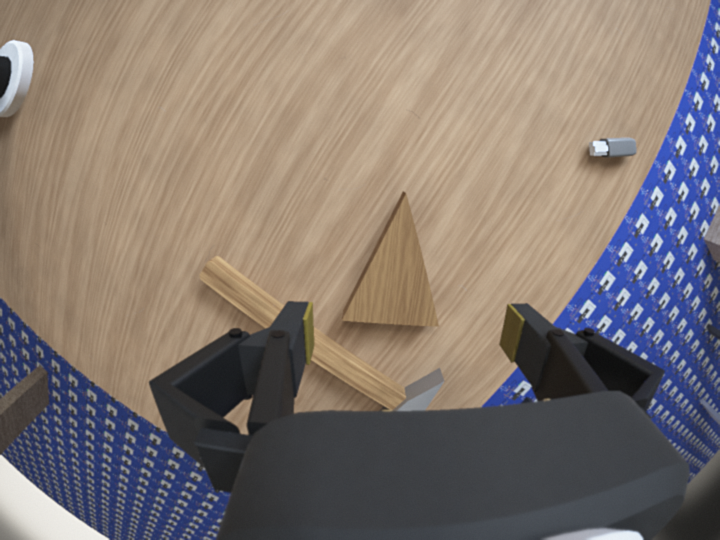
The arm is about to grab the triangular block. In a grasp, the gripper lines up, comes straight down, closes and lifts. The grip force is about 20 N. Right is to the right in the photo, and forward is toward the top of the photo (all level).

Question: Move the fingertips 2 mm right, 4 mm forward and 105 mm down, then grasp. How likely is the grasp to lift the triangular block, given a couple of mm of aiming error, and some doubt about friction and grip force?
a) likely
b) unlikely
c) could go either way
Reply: b
